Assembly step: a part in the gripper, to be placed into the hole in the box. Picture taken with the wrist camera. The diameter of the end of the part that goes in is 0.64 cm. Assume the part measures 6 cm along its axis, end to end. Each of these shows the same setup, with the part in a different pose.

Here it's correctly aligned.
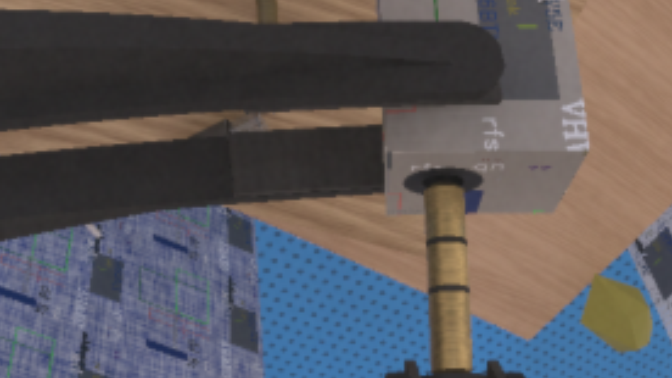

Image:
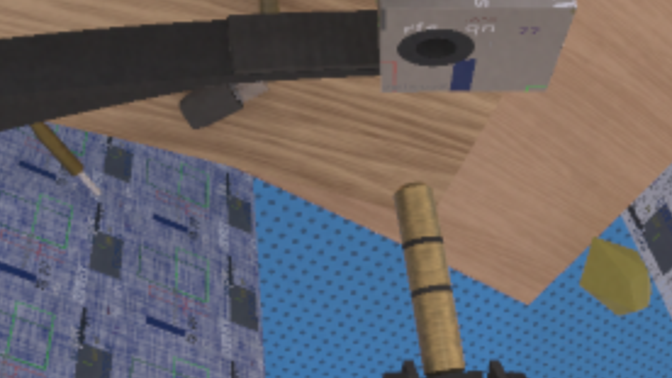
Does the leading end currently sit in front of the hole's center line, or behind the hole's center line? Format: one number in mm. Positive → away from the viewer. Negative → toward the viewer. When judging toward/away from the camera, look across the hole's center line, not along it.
2.8
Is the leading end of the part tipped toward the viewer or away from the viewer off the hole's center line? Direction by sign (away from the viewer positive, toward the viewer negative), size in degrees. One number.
-1.8
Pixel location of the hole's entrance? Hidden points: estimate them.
(436, 48)

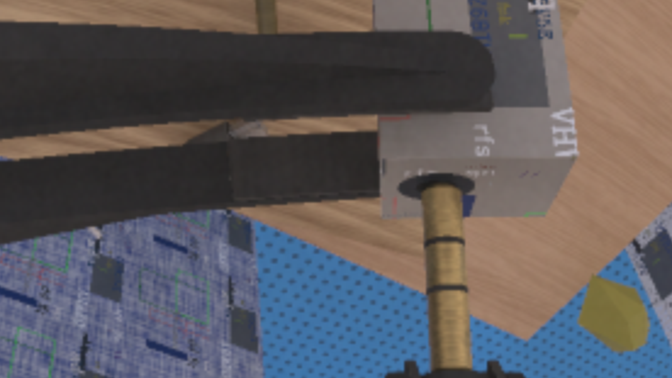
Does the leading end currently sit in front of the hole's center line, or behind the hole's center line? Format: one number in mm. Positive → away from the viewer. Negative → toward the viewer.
-2.9
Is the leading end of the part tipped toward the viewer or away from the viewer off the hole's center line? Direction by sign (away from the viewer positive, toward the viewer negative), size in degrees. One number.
2.0
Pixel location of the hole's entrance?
(436, 187)

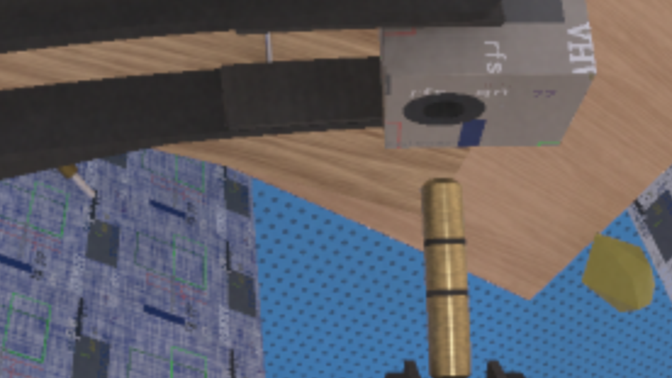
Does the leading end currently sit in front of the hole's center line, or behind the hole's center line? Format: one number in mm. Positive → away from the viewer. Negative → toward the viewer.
3.1
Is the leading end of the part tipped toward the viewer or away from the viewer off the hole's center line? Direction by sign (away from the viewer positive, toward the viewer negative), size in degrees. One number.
-7.7
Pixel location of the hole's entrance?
(444, 109)

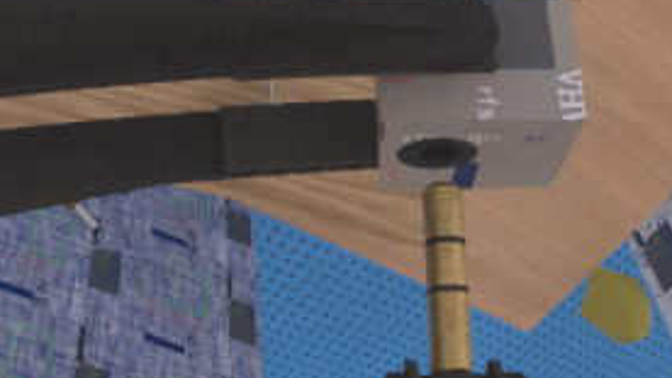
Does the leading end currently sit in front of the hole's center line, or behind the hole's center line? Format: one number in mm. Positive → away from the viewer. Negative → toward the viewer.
3.7
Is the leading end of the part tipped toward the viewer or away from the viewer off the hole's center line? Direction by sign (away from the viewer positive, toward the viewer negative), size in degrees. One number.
0.0
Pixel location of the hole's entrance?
(437, 153)
